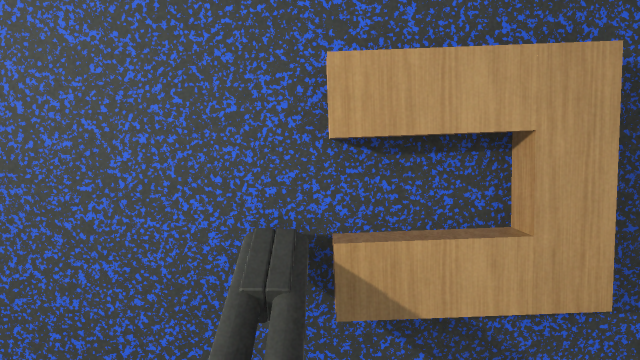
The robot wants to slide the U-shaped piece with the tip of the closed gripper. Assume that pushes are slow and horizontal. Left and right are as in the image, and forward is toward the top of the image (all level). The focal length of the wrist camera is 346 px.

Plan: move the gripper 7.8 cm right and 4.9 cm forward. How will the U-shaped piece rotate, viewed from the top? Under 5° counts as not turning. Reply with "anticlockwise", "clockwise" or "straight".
clockwise

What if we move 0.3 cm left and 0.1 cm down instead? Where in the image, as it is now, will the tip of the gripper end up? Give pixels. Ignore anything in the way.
(268, 243)

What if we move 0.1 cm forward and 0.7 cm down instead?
(278, 237)

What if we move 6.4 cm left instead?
(109, 244)
